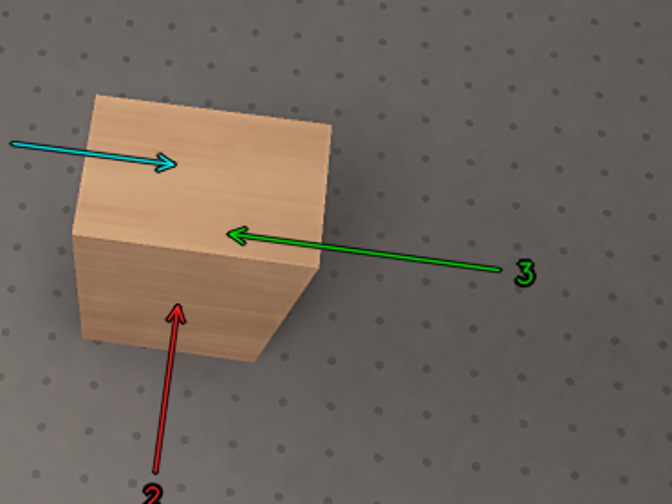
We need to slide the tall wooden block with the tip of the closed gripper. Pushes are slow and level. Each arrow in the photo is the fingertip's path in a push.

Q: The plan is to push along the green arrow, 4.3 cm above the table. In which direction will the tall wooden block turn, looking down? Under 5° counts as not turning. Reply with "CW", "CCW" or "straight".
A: straight

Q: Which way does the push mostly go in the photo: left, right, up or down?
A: left

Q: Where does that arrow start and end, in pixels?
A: From (499, 270) to (230, 234)
